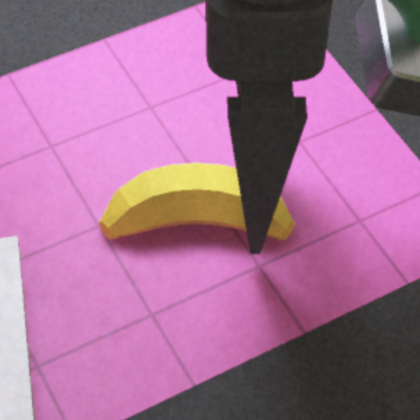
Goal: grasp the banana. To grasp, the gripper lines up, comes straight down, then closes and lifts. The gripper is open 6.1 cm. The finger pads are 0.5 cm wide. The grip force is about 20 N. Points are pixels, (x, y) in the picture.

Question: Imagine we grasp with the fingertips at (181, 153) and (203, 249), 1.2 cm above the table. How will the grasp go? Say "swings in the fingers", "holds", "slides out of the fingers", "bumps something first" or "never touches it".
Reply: holds
